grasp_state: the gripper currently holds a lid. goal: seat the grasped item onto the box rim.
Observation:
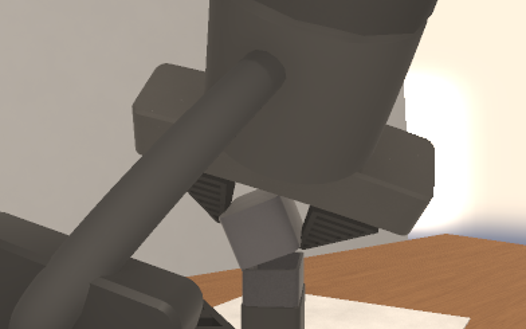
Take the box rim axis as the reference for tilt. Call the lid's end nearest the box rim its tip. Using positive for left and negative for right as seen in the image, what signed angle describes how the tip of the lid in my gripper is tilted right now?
-20°

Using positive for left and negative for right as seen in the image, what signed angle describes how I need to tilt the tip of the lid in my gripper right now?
20°
